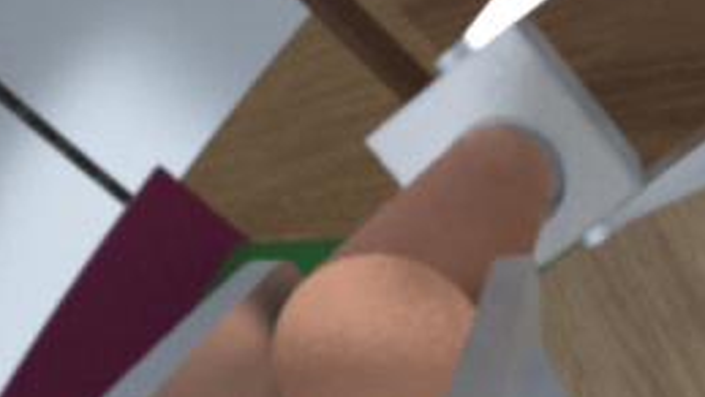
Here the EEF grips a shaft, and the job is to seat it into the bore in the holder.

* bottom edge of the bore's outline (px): [508, 239]
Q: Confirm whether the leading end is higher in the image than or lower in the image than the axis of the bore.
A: higher
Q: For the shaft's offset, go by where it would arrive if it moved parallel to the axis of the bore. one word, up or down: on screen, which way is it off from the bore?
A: up
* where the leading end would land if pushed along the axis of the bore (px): [503, 171]
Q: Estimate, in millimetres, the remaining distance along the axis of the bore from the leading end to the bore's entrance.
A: Can't tell exactly when looking along the axis: about 7 to 29 mm. A side view would help.
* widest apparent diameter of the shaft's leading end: 115 px
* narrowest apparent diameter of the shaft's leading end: 112 px
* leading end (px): [495, 182]
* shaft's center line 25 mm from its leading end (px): [478, 208]
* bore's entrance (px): [506, 182]
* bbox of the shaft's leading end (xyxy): [438, 125, 552, 238]
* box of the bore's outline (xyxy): [448, 124, 565, 239]
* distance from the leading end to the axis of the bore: 2 mm
